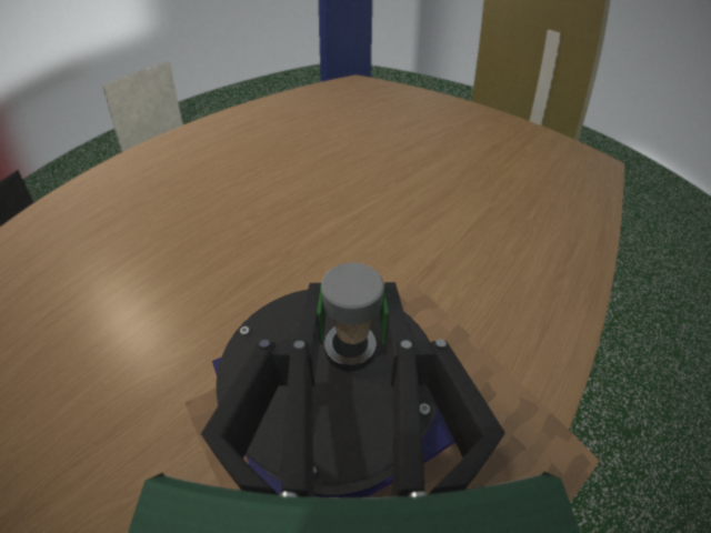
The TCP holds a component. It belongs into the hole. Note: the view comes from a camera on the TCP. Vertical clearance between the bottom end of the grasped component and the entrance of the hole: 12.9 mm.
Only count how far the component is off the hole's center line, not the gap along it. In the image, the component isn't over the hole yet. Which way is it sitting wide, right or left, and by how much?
Right, 1.6 mm
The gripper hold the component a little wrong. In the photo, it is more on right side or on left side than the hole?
Right side
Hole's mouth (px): x=350, y=342
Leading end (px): x=352, y=330
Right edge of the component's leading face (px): x=368, y=330
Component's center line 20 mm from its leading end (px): x=352, y=309
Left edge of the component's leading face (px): x=336, y=330
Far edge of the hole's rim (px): x=350, y=327
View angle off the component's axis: 35°
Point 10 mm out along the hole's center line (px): x=350, y=333
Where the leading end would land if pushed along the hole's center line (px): x=352, y=342
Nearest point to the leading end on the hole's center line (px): x=350, y=330
